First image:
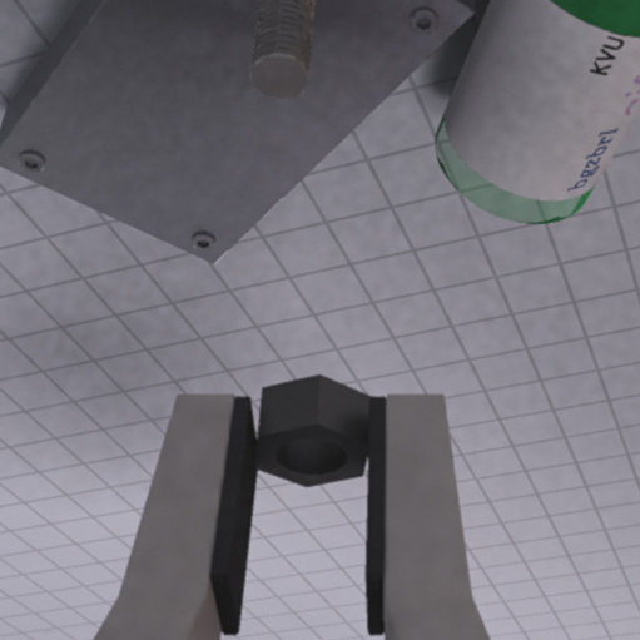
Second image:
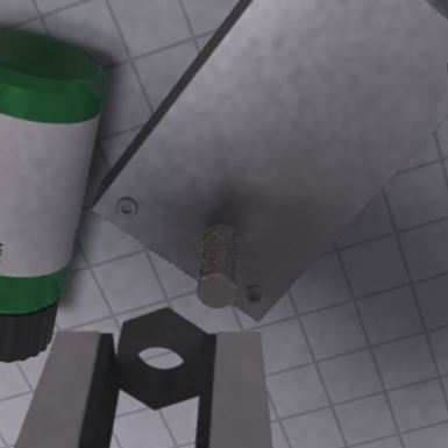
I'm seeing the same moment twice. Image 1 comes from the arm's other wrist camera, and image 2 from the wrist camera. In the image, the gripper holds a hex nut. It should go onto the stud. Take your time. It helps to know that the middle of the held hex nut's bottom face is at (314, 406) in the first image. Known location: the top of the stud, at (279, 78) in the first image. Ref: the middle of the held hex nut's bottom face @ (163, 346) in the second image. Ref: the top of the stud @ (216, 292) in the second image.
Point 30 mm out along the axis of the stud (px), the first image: (261, 250)
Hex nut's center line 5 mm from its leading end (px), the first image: (312, 443)
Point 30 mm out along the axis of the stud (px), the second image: (207, 379)
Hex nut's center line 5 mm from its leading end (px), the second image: (159, 364)
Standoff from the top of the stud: 42 mm
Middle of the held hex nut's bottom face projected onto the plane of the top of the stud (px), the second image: (183, 225)
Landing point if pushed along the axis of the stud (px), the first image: (328, 155)
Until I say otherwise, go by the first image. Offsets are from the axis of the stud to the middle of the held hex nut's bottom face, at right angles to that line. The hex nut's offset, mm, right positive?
8 mm
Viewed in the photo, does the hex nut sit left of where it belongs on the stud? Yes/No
No
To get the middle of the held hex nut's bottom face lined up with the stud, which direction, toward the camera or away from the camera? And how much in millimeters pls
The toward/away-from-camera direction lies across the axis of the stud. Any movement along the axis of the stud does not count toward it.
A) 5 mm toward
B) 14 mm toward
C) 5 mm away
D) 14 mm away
B
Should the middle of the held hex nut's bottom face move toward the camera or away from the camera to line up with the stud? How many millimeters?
Toward, 14 mm
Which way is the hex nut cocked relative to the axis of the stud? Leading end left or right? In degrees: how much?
0°
